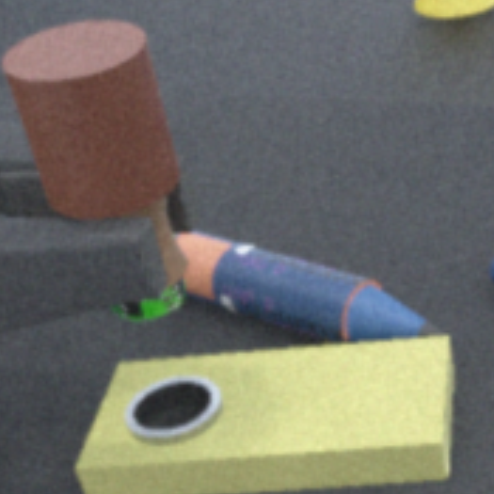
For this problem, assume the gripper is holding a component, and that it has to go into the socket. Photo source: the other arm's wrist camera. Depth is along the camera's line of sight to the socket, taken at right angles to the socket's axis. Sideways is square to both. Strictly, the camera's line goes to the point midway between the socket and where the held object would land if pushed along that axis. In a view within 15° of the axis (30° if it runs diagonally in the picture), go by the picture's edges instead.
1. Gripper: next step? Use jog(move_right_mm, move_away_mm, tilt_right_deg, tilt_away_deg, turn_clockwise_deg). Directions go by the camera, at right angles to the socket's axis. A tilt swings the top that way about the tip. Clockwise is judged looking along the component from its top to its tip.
jog(-2.1, 1.1, -1, 3, 0)
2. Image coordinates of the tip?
(148, 298)
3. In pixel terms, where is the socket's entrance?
(172, 405)
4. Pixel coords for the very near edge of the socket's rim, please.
(179, 427)
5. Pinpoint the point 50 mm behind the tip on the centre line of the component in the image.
(79, 65)
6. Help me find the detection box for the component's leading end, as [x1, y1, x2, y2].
[111, 277, 184, 319]
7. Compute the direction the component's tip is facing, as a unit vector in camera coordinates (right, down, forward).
[0.09, 0.77, 0.63]
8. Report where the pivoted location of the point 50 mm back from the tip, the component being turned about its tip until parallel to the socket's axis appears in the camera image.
(71, 63)
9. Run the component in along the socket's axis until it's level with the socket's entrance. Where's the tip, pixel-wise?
(183, 405)
